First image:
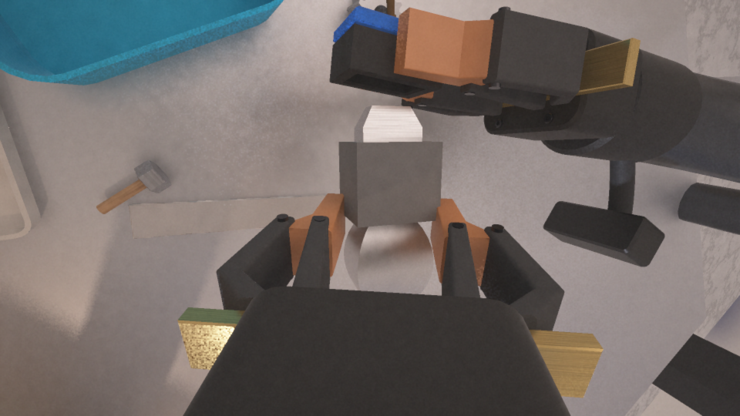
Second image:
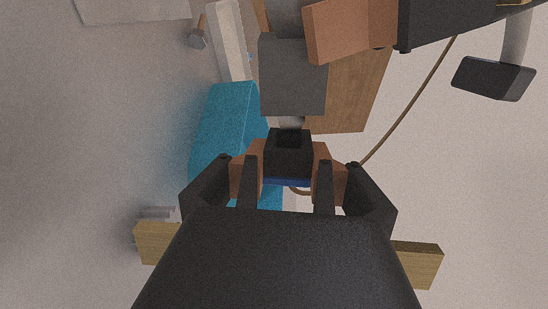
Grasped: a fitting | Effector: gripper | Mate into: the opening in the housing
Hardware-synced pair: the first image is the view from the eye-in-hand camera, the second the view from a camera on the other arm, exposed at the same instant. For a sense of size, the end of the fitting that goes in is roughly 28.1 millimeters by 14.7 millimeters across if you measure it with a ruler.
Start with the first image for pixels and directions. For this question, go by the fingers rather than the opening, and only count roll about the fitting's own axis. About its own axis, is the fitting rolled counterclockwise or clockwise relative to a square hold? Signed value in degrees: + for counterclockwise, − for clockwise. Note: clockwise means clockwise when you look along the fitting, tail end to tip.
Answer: -22
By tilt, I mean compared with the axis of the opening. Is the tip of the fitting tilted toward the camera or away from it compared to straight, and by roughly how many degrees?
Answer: Toward the camera, 5°
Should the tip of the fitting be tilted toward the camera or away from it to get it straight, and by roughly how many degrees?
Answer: Away from the camera, 5°
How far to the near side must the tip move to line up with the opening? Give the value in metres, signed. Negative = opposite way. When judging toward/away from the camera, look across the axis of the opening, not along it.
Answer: 0.0015
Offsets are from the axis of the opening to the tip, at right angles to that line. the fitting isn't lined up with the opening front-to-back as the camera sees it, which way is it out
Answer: back, away from the camera
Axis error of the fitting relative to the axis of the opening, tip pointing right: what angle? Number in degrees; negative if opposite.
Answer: -6
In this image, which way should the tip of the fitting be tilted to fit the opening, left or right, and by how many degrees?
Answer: Right, 6 degrees
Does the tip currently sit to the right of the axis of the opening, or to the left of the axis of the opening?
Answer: Right
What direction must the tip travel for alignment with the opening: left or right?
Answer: Left
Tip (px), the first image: (387, 106)
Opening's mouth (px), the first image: (383, 86)
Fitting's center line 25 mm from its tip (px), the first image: (387, 162)
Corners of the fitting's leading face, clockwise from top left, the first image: (365, 107), (372, 105), (410, 106), (402, 108)
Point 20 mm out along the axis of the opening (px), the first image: (378, 131)
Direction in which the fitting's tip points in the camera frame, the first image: [0.00, -0.98, -0.20]
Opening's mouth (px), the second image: (289, 138)
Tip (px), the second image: (289, 127)
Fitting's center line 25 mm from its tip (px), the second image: (290, 86)
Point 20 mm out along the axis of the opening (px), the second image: (291, 107)
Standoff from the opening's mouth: 0.0086 m
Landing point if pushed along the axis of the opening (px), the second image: (288, 140)
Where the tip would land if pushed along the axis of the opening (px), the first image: (389, 87)
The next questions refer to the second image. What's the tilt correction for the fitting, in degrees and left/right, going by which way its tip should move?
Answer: 2° left
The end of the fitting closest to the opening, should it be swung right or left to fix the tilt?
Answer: It should be swung left.
